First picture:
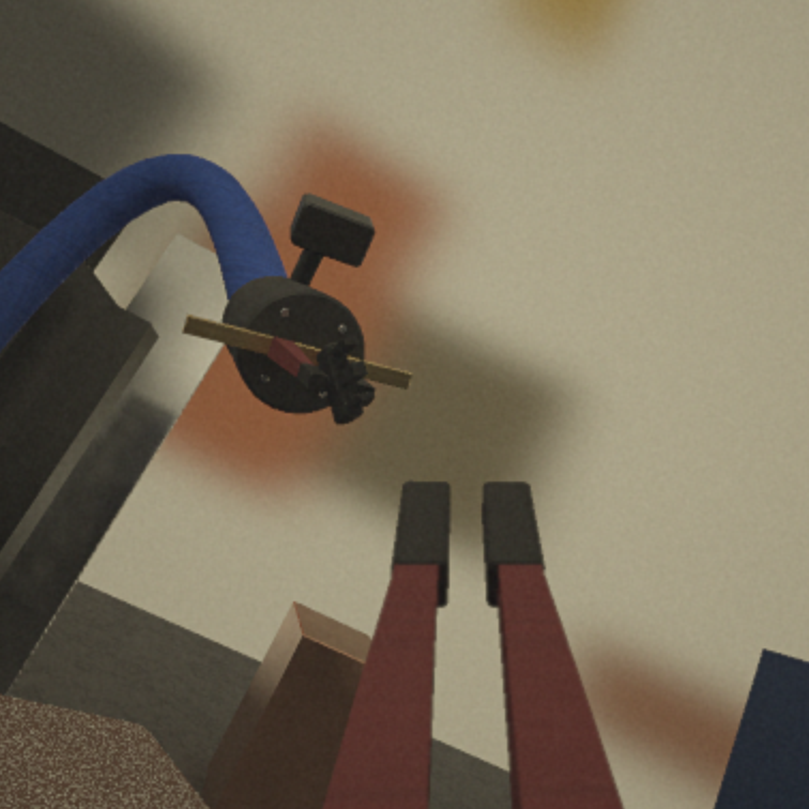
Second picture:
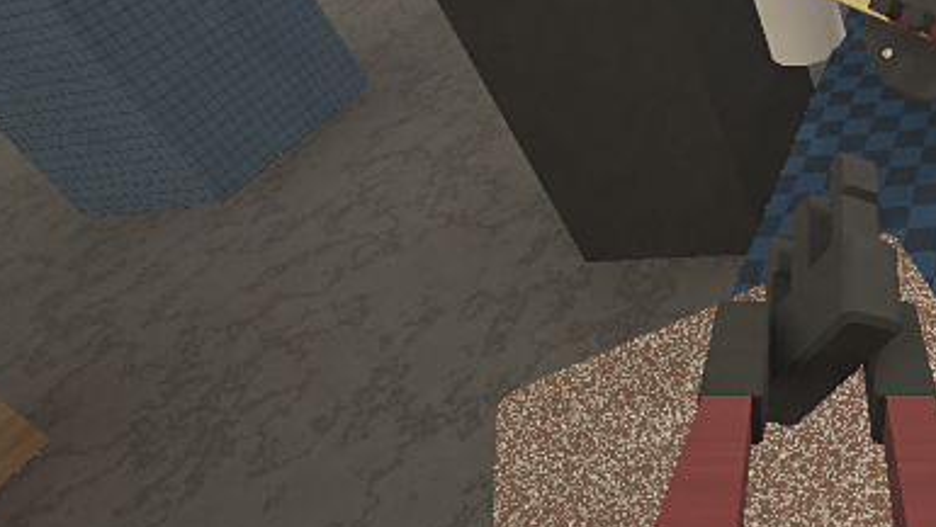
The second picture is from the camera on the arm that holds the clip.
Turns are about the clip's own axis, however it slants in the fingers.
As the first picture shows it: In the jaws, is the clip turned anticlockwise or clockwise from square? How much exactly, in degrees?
anticlockwise, 25°
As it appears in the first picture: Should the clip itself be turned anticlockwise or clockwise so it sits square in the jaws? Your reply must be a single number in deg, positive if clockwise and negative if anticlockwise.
25
